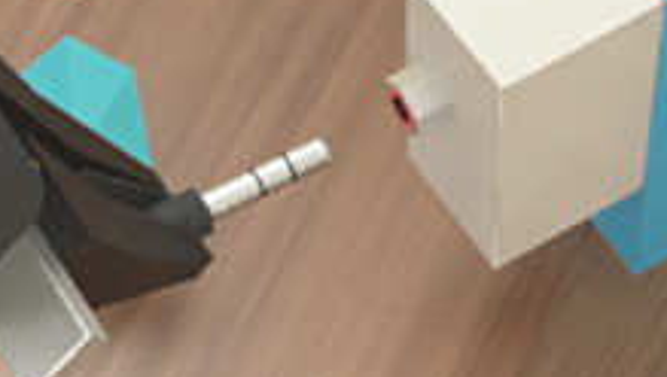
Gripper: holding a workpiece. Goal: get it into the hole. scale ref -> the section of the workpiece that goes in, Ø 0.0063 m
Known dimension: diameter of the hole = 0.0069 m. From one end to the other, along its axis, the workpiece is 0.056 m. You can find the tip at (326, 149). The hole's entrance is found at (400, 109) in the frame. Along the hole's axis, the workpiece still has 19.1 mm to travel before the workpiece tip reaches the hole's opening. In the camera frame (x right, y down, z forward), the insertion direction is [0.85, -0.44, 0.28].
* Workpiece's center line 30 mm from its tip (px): (201, 211)
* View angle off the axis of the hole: 72.6°
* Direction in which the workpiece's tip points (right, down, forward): [0.86, -0.40, 0.32]
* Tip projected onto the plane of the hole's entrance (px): (403, 108)
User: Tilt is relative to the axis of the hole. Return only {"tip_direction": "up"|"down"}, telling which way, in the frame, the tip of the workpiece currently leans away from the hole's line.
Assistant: {"tip_direction": "down"}
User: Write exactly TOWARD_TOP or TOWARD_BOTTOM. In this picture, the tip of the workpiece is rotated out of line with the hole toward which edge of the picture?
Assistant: TOWARD_BOTTOM
